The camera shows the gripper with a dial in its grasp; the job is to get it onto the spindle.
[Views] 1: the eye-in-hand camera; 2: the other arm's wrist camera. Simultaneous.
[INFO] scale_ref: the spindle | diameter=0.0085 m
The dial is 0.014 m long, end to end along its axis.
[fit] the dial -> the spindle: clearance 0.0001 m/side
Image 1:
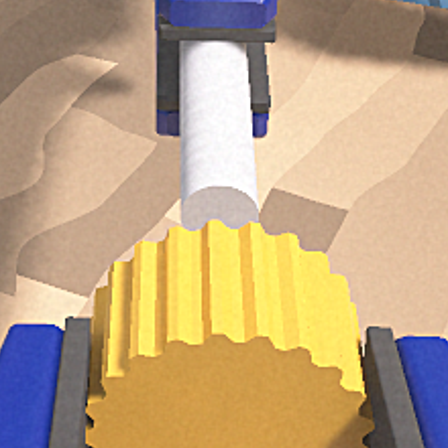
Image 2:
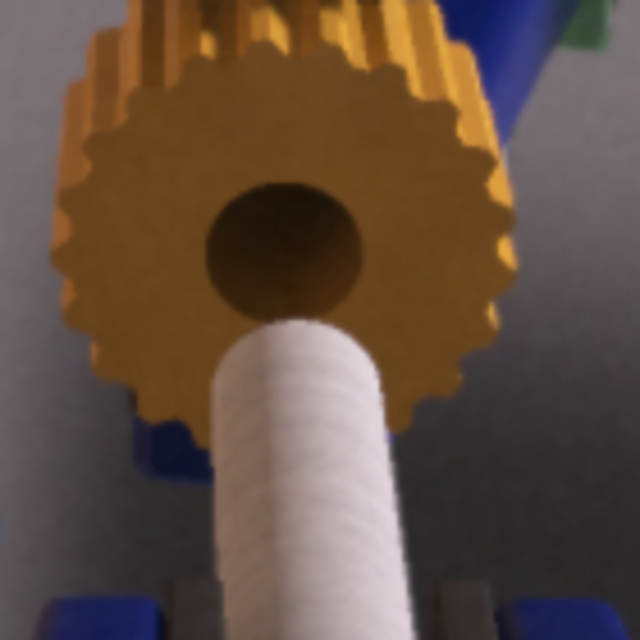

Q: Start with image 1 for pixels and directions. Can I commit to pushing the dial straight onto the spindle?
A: Yes. It's lined up and straight, so slide it straight on.
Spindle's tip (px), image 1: [219, 215]
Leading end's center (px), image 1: [222, 321]
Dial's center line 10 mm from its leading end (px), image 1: [226, 404]
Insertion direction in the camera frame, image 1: [0.03, -0.47, 0.88]
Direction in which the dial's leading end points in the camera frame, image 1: [0.03, -0.47, 0.88]
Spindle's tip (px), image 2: [295, 396]
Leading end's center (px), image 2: [284, 254]
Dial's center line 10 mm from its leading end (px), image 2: [277, 172]
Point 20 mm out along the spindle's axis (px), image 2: [280, 211]
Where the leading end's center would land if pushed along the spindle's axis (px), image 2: [295, 397]
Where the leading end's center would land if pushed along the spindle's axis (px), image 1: [218, 215]
